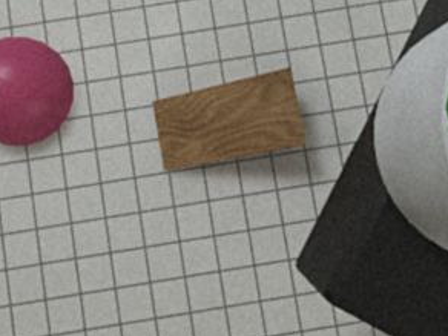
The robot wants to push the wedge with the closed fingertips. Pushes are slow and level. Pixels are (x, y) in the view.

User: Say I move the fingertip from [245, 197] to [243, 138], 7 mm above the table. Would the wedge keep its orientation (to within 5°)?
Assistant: Yes.
